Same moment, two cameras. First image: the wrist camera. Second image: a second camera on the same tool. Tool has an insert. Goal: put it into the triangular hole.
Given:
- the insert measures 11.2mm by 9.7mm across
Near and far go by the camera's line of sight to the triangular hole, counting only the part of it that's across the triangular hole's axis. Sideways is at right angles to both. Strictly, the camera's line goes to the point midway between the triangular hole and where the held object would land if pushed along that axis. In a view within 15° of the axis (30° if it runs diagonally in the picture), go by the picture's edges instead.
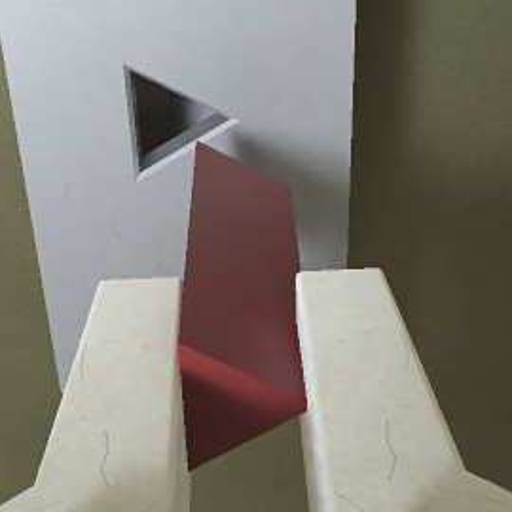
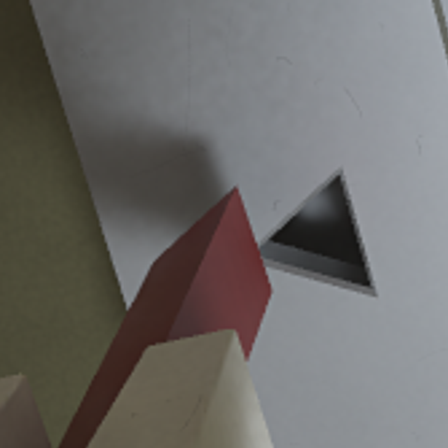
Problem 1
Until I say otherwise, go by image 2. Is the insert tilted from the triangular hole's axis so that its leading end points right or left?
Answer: Left

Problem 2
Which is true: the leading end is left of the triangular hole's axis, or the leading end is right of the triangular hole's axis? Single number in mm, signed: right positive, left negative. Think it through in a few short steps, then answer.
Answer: Leading end at [221, 245], triangular hole at [319, 241]
Gap along the axis ≈ 7.4 mm
Pushed straight in, it lands at [240, 215]
Its miss has a component of 82.1 px left
Scale that way ≈ 10.37 px/mm
Offset = 82.1 / 10.37 = 7.9 mm
=> -7.9

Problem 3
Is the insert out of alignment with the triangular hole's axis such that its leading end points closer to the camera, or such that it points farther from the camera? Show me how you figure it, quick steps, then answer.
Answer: If it were straight, the insert would be seen about 27° from end-on
It's seen about 31° from end-on
Its rear end leans 31 - 27 = 4° farther from the camera, so its leading end points closer to the camera
=> Closer

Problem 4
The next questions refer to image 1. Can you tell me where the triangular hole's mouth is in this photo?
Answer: [166, 123]

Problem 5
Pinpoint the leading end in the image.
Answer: [229, 189]

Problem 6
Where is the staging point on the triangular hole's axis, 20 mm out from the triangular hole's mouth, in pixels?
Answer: [156, 214]

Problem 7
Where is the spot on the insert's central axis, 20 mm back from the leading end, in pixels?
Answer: [228, 272]

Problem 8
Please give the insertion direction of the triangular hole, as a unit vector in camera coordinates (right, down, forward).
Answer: [0.03, -0.61, 0.79]

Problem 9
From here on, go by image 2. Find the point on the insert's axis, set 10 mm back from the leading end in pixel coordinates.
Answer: [195, 303]

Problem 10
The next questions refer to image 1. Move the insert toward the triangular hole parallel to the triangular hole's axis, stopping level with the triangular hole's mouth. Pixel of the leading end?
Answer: [229, 157]
